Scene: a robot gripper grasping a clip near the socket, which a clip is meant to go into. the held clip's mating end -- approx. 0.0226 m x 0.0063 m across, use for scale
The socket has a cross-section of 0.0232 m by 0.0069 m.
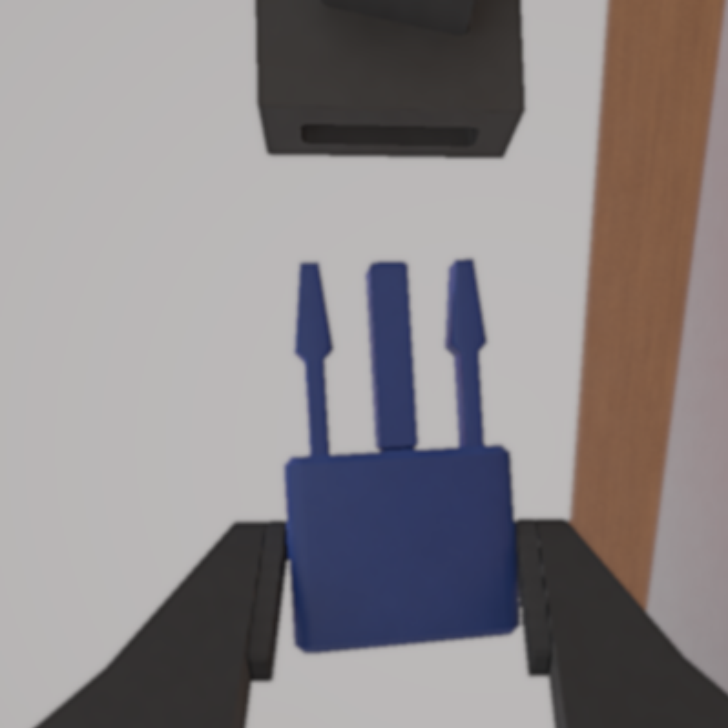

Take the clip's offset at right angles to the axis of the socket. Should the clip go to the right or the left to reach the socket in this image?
The right
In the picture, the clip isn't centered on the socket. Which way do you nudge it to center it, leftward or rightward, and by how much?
Rightward, 1.0 mm
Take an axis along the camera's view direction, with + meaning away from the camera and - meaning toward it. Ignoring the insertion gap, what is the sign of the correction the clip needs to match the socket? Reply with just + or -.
+
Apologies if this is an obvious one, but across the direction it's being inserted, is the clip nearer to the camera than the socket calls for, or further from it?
nearer
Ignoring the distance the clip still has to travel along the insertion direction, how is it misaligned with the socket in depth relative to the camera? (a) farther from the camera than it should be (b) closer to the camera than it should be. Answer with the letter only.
b
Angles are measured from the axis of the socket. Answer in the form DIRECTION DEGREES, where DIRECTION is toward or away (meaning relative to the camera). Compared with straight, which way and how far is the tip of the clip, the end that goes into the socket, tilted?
toward 4
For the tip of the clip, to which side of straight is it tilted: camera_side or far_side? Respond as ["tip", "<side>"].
["tip", "camera_side"]
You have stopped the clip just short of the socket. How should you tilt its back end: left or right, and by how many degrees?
Left, 2°
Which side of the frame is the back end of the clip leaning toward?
Right
